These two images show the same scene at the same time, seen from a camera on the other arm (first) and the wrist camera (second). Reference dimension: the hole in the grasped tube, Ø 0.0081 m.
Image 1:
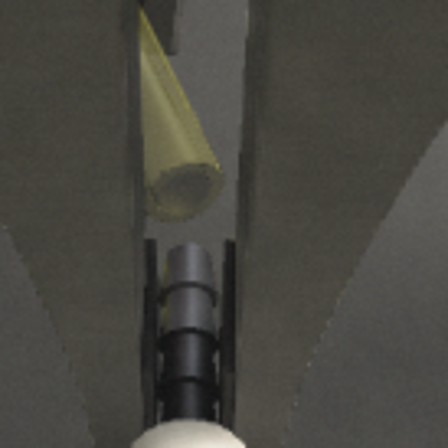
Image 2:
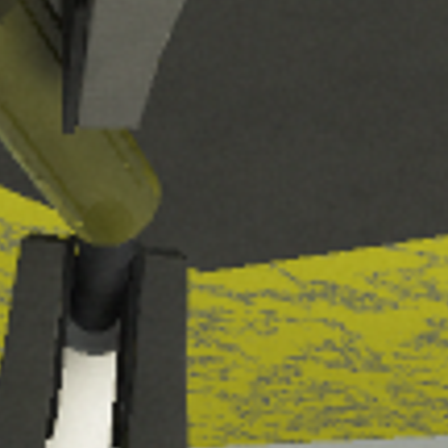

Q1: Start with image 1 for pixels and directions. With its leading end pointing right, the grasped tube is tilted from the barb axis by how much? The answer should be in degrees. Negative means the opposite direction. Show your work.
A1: Leading end at (184, 193)
10 mm back along its center line: (160, 142)
If it were straight, that would be at (184, 141)
The difference has a component of 23.7 px left
At about 7.1 px/mm, that's 23.7 / 7.1 = 3.3 mm
Its rear end leans asin(3.3 / 10) = 19° that way, so its leading end points right
Answer: +19
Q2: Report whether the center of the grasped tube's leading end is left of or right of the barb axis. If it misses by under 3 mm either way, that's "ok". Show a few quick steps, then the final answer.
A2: Leading end at (184, 193), barb at (188, 258)
Gap along the axis ≈ 10.6 mm
Pushed straight on, it lands at (184, 251)
Its miss has a component of 4.4 px left
Scale that way ≈ 7.57 px/mm
Offset = 4.4 / 7.57 = 0.6 mm
Answer: ok
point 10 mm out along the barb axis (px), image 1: (188, 203)
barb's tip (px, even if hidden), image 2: (109, 222)
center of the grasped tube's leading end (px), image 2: (110, 197)
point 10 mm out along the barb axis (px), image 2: (116, 189)
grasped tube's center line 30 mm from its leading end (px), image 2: (32, 85)
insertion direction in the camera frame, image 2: [-0.01, 0.52, 0.85]
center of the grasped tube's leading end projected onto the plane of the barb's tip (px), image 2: (104, 232)
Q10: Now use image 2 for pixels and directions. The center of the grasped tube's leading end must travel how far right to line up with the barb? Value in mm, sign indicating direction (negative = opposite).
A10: +0.5
